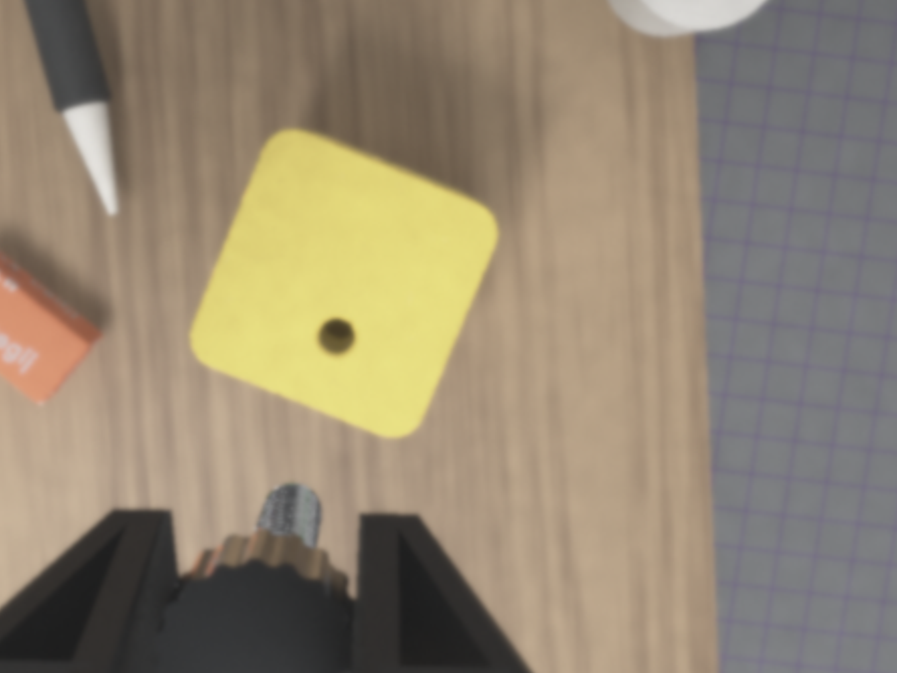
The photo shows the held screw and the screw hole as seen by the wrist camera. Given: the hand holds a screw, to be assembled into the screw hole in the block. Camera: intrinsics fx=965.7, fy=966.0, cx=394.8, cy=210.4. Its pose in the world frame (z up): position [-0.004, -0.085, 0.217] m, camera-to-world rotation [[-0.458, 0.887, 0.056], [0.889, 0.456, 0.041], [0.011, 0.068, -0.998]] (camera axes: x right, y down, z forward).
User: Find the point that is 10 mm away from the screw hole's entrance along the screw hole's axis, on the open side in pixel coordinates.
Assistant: (333, 347)
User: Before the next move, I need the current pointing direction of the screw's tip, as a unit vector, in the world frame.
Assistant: [0.00, 0.00, -1.00]
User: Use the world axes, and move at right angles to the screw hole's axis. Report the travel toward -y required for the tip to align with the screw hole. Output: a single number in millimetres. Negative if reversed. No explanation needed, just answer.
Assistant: 0.1
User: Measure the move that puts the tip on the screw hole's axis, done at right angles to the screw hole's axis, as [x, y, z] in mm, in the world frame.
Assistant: [-0.6, -0.1, 0.0]
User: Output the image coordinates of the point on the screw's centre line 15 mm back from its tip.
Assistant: (275, 579)
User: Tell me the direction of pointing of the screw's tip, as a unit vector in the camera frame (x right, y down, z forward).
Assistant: [-0.01, -0.07, 1.00]
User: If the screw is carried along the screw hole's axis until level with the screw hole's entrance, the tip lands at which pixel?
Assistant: (335, 339)
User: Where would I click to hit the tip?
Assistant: (292, 510)
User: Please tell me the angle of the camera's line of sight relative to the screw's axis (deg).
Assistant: 22
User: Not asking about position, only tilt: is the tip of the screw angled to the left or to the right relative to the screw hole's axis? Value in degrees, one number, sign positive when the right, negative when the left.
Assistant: 0
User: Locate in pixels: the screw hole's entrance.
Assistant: (336, 336)
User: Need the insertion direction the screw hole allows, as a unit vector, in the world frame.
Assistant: [0.00, 0.00, -1.00]
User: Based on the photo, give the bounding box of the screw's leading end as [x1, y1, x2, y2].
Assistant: [263, 481, 322, 539]
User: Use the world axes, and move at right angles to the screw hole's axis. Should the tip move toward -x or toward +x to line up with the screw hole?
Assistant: -x
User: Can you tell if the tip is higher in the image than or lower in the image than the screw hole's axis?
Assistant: lower
